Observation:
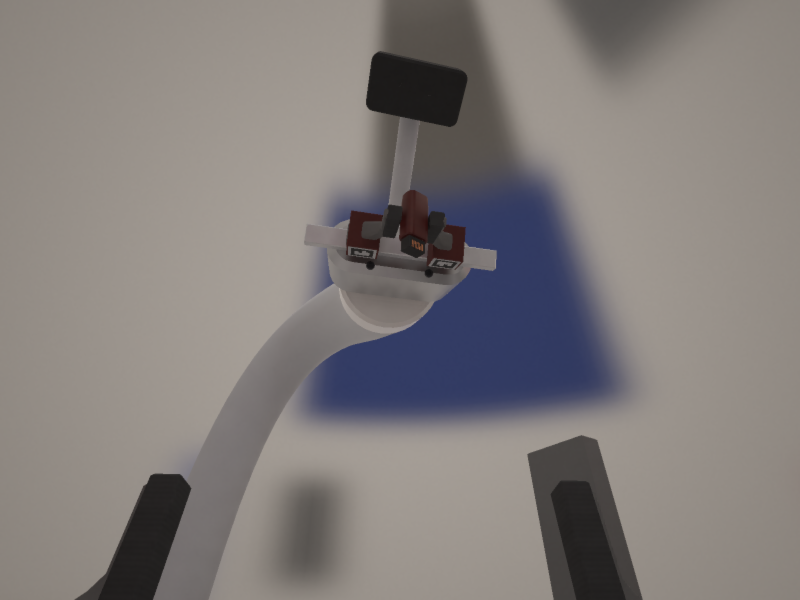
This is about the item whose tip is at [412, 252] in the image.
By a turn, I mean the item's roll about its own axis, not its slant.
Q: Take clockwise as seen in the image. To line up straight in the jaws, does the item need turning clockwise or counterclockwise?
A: counterclockwise
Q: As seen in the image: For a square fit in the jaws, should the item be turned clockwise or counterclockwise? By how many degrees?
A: 28° counterclockwise
